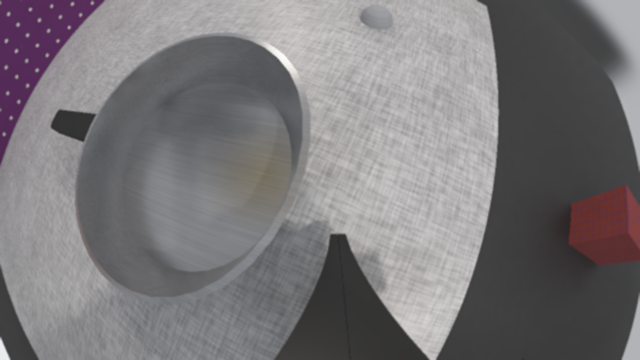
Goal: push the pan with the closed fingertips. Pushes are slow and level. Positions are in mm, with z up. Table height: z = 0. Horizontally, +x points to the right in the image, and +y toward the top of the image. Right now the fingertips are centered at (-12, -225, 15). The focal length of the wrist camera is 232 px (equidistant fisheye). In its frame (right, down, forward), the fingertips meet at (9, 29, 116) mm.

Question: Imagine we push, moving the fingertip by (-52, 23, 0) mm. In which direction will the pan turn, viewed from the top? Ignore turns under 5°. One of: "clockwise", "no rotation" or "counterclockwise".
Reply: no rotation
